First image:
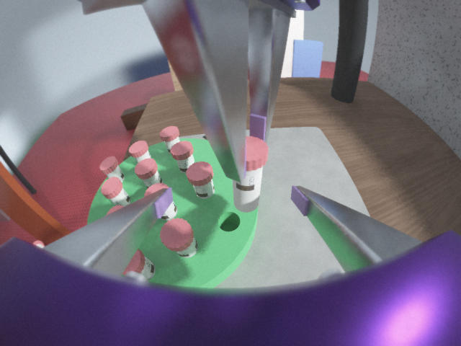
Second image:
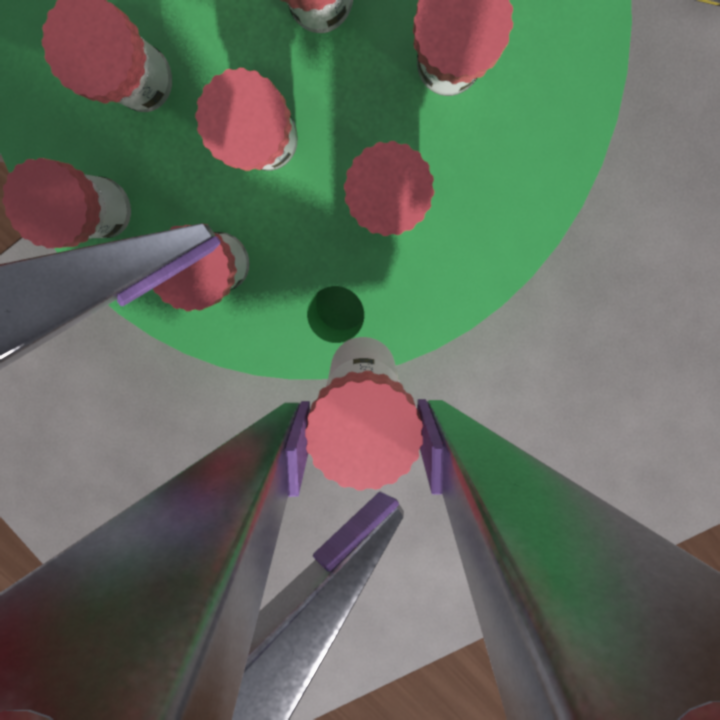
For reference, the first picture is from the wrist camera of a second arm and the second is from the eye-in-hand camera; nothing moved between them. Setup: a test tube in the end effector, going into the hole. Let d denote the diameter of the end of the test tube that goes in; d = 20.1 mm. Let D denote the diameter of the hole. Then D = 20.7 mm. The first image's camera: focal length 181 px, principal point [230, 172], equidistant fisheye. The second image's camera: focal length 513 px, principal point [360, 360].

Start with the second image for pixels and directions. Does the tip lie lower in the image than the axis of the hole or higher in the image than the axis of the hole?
Lower
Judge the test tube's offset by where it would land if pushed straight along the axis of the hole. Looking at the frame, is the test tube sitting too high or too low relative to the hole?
Too low
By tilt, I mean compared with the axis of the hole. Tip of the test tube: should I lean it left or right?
Right.
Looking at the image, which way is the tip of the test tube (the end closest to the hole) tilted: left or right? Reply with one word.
left
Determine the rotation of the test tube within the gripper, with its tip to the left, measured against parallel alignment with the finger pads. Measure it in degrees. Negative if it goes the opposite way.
0.0
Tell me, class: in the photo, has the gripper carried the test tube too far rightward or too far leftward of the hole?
It has carried it too far rightward.
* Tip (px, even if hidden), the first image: [246, 202]
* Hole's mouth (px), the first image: [228, 221]
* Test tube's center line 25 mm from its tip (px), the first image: [246, 181]
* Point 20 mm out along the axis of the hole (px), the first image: [226, 210]
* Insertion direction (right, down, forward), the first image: [0.08, 0.68, 0.73]
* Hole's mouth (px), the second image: [335, 315]
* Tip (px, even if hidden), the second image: [363, 367]
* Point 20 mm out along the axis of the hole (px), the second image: [329, 325]
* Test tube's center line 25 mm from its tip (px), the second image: [363, 392]
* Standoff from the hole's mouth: 25.1 mm
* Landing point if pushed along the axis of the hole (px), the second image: [366, 348]
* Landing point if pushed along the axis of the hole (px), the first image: [246, 217]
